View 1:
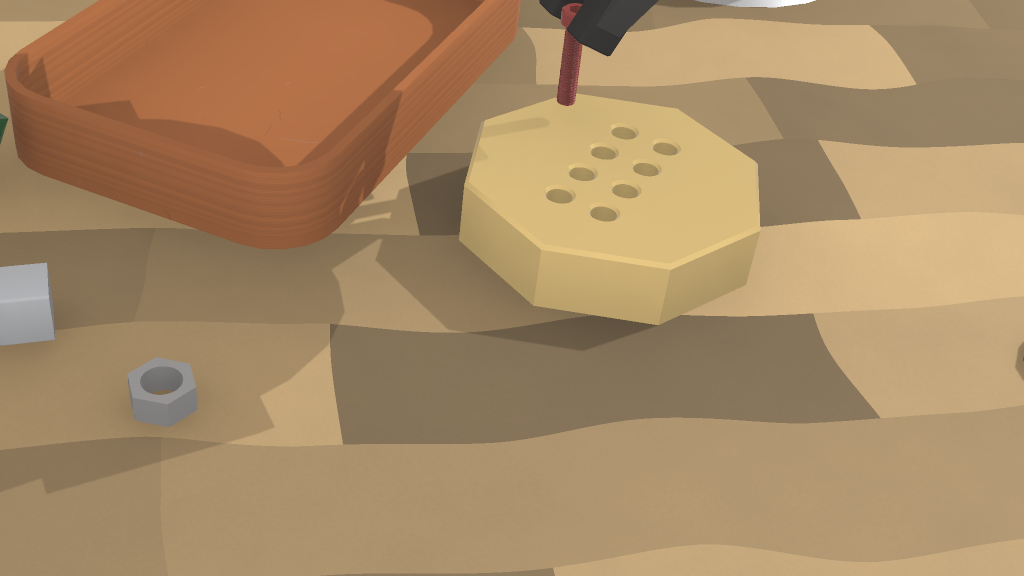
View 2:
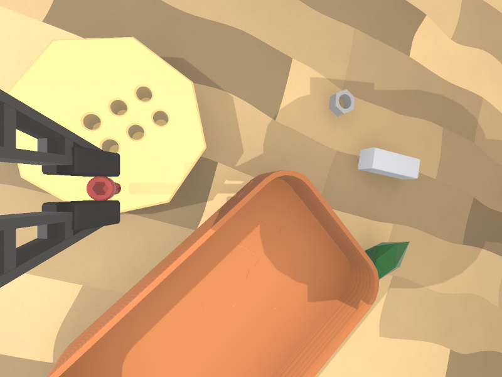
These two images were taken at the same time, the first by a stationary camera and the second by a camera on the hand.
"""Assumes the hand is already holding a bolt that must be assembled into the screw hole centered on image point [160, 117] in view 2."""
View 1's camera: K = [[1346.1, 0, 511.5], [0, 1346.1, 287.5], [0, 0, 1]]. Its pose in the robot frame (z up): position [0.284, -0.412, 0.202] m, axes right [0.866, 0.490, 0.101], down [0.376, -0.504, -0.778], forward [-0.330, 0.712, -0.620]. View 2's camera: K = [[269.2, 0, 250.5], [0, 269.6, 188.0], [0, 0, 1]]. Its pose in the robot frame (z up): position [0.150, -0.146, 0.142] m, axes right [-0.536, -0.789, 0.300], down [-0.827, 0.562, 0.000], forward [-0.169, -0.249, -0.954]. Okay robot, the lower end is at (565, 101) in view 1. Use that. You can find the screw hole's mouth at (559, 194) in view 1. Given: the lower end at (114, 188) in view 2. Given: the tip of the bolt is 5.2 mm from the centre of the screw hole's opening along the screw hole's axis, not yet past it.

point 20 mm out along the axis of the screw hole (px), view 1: (570, 123)

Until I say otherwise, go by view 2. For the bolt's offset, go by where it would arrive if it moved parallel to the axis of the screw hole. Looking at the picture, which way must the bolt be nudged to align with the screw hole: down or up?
Up

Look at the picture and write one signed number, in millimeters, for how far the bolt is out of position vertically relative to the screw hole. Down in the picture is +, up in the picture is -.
+30.9 mm

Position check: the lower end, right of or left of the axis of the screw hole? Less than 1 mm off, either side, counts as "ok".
left

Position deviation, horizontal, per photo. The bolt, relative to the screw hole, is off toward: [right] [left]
Left

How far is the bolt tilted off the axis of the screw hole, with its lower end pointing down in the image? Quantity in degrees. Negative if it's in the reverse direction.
0
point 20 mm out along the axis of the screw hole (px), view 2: (159, 104)

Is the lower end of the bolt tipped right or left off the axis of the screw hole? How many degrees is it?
left, 1°

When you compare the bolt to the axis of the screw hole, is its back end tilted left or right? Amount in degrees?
right, 1°
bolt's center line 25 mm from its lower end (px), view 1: (576, 15)
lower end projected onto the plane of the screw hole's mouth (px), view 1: (563, 118)
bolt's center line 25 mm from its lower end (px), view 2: (101, 188)
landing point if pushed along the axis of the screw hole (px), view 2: (116, 188)
